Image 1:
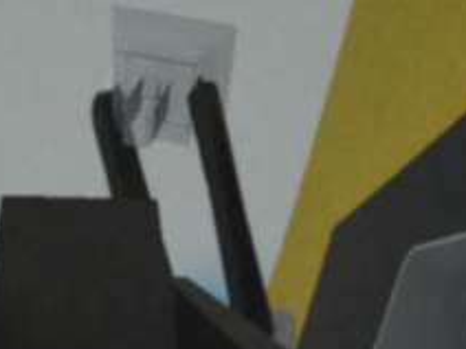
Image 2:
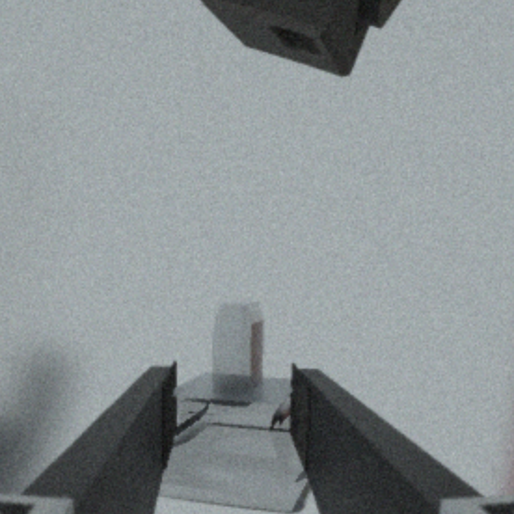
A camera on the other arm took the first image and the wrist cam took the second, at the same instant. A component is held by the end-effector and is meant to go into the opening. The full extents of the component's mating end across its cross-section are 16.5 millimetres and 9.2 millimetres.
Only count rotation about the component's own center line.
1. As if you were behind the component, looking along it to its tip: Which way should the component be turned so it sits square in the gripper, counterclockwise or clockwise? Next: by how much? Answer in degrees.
Clockwise, 17.3°
